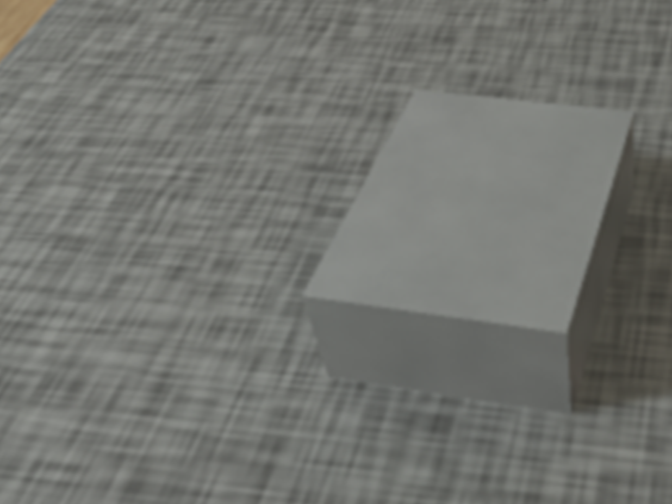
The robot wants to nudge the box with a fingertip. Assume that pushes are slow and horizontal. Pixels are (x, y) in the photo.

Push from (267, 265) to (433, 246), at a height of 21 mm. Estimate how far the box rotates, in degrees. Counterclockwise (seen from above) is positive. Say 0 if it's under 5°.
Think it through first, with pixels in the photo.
In the photo, it goes mostly right.
The center of mass is at (486, 239).
The push's line passes through the center of mass.
Pushing right, through the center of mass, slides it with almost no turn.
Answer: 0
